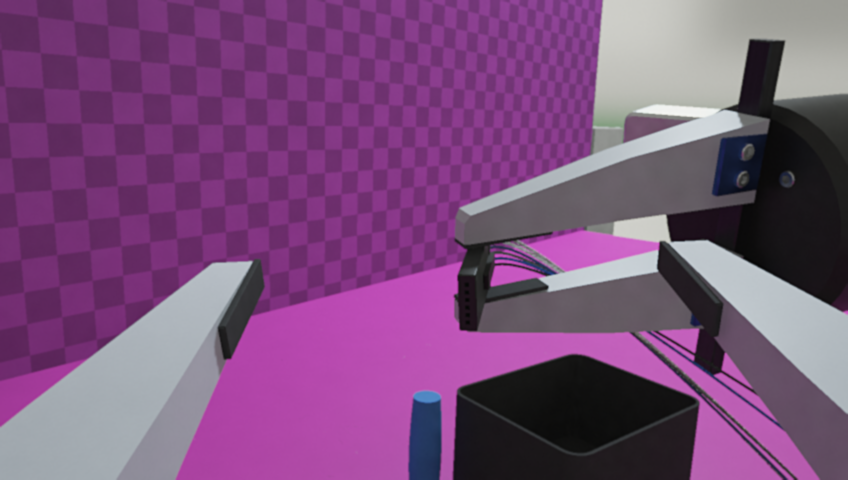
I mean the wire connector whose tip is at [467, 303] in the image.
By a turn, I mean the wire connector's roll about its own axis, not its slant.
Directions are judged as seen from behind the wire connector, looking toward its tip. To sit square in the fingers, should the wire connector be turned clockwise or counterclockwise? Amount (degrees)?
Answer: Counterclockwise, 3 degrees
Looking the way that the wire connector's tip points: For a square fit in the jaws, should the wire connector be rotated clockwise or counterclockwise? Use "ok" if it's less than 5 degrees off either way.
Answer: ok
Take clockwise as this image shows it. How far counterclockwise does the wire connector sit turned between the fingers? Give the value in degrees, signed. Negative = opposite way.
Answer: 3
